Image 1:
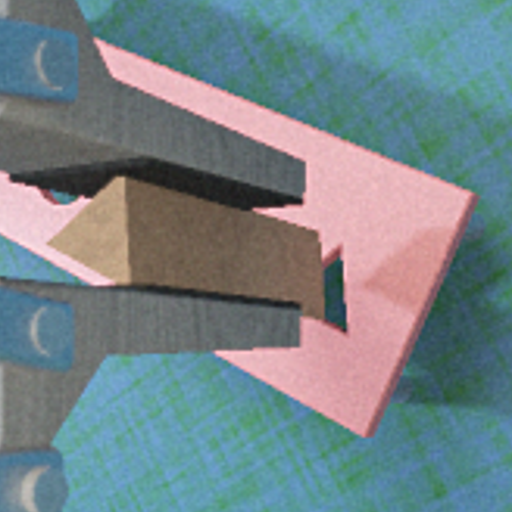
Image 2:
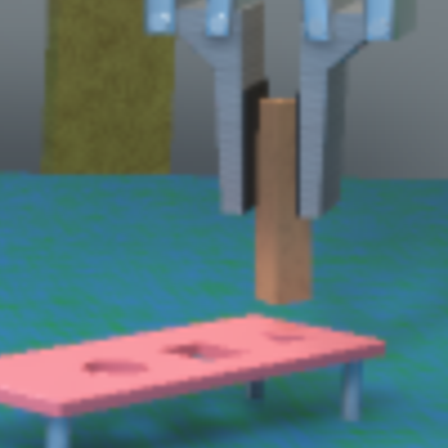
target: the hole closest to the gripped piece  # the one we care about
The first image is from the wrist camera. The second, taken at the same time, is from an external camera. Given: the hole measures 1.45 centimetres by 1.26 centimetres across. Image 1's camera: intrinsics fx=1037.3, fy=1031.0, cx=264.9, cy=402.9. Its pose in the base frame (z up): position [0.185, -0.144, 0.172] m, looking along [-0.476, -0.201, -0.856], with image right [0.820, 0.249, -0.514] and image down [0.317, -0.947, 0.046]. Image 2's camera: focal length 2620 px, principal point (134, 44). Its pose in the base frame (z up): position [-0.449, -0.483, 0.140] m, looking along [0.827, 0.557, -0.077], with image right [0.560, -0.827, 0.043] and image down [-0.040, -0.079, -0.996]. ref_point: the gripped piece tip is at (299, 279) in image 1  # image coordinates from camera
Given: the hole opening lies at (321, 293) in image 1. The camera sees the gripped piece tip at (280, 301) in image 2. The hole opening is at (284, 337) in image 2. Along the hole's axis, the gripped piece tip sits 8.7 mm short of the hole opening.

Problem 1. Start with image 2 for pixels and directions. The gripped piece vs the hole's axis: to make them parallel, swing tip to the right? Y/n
no
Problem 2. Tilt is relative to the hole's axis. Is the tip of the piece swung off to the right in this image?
Yes.
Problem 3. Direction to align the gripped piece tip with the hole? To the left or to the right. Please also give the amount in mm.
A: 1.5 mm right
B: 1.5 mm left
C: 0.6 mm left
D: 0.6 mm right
A
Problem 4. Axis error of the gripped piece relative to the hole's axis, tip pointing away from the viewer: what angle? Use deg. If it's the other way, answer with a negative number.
-2
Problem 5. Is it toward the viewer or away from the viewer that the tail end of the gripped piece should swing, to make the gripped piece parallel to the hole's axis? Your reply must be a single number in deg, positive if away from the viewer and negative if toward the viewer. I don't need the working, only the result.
-2
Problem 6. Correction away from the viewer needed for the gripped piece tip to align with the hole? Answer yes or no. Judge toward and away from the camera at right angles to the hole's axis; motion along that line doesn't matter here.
no
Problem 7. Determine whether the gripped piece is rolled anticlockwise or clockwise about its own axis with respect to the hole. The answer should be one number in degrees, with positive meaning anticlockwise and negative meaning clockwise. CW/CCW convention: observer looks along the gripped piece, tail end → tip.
0
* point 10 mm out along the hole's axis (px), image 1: (291, 290)
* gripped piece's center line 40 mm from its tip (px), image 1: (149, 246)
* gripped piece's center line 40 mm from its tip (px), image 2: (282, 140)
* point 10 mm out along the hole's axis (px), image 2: (286, 297)
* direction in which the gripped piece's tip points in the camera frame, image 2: [-0.01, 1.00, 0.04]
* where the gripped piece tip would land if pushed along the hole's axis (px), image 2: (278, 335)
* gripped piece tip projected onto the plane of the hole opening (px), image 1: (325, 282)
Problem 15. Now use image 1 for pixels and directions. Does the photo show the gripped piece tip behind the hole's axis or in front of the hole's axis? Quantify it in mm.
in front, 0.6 mm
